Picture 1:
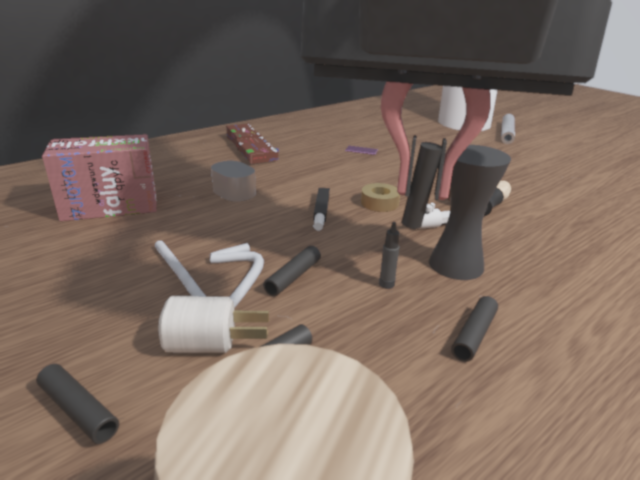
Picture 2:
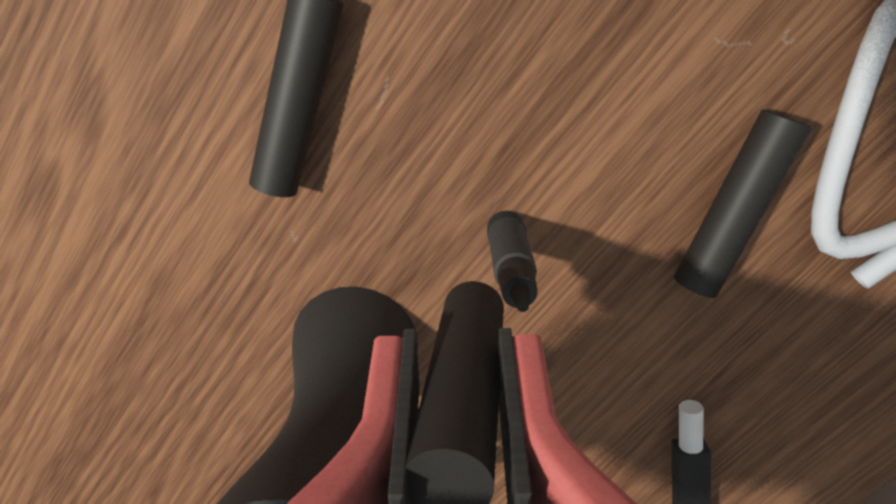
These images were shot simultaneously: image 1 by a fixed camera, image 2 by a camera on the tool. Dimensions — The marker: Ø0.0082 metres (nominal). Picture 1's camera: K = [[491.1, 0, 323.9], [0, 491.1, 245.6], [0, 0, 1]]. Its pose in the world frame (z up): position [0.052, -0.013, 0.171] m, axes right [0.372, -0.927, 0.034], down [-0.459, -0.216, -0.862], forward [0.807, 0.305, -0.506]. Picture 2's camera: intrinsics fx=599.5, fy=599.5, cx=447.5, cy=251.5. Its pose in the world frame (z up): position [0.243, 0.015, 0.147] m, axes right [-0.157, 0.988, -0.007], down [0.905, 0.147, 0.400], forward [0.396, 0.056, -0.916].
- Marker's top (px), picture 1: (394, 222)
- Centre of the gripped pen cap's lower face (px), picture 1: (411, 223)
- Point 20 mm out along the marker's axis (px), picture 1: (398, 190)
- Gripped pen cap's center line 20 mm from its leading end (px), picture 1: (419, 191)
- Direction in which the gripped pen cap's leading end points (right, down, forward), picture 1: [-0.14, 0.85, 0.52]
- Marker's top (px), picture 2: (522, 306)
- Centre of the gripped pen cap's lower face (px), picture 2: (474, 307)
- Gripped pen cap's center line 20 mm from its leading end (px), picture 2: (465, 365)
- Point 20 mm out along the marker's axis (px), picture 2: (535, 364)
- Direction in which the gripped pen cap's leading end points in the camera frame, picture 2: [0.11, -0.40, 0.91]
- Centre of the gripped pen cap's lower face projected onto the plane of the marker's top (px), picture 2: (473, 305)
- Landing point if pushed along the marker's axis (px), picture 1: (411, 225)

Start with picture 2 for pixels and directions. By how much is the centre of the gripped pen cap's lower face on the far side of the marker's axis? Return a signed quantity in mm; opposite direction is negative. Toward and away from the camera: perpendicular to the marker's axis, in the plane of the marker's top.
-2

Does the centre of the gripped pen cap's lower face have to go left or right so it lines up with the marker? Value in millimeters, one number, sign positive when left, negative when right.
-9

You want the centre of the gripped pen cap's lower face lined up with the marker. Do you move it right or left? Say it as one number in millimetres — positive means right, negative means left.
9

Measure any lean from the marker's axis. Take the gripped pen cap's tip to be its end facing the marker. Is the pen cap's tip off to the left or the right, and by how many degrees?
The right, 6°

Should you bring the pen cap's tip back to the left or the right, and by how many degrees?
The left, 6°
